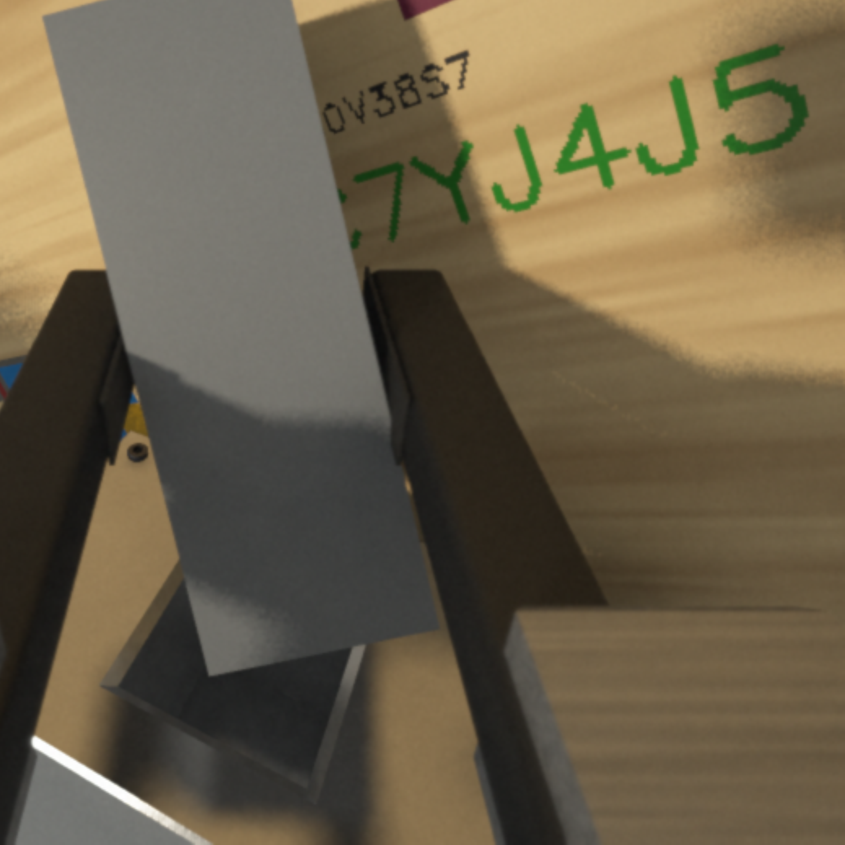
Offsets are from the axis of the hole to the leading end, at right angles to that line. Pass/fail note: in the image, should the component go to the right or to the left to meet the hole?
To the left
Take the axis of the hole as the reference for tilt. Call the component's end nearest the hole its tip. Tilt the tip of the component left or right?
Left
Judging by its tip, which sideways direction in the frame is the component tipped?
Right
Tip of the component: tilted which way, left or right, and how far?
19° to the right
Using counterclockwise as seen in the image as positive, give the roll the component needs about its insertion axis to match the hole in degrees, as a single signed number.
-24
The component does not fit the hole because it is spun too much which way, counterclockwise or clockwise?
counterclockwise
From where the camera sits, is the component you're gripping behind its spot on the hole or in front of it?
In front
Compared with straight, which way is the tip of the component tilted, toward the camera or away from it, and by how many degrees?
Toward the camera, 24°
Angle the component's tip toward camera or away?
away
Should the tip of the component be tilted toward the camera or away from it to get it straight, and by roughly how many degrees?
Away from the camera, 24°
